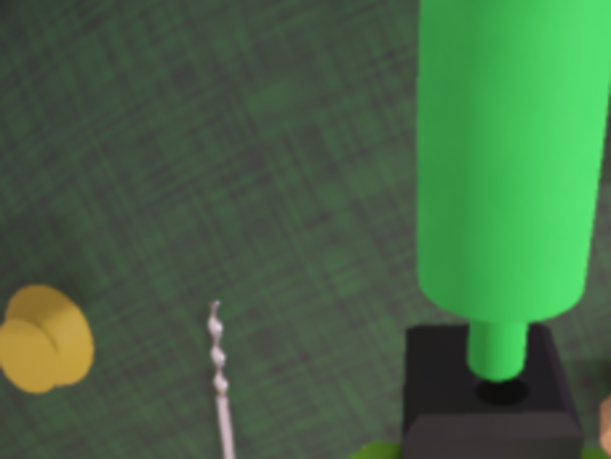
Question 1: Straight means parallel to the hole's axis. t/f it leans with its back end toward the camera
true

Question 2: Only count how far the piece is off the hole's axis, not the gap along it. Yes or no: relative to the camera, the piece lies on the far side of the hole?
No

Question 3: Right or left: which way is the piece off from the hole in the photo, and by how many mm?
Left, 0.9 mm

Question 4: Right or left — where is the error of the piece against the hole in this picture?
Left
